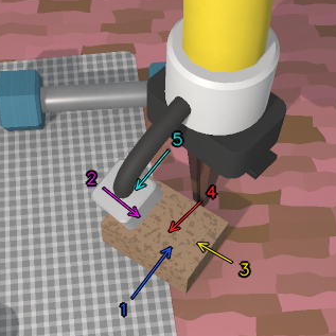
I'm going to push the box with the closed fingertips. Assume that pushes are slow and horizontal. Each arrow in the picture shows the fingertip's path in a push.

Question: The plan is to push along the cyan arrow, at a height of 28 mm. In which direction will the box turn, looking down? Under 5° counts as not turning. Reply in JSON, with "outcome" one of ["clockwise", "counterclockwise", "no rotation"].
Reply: {"outcome": "counterclockwise"}
